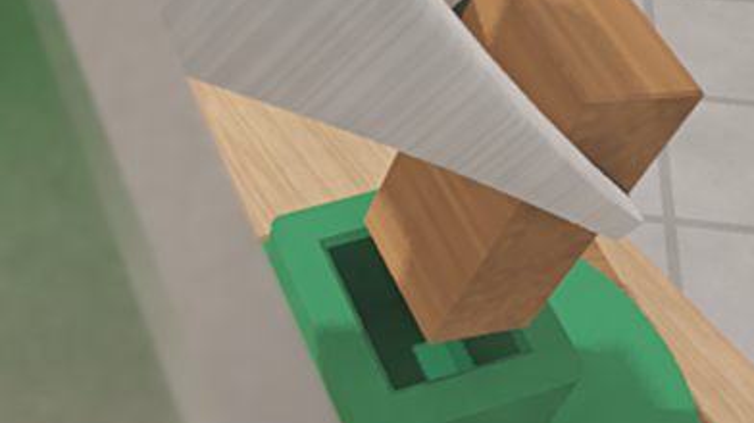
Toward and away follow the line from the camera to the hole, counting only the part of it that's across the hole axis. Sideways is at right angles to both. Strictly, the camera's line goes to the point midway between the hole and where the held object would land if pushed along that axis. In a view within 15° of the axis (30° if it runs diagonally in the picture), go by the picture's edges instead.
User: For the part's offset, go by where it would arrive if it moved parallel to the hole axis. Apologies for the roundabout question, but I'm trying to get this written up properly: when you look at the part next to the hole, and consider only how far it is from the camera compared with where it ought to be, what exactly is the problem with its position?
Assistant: It's too far from the camera
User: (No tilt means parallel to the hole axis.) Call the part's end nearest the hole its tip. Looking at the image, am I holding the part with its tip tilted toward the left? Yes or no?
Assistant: Yes
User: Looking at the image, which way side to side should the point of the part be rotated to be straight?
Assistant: Right
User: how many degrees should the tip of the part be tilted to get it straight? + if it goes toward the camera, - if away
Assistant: -10°
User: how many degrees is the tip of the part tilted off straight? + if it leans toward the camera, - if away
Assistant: +10°
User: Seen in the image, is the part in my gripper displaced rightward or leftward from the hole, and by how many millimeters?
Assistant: Rightward, 1.9 mm
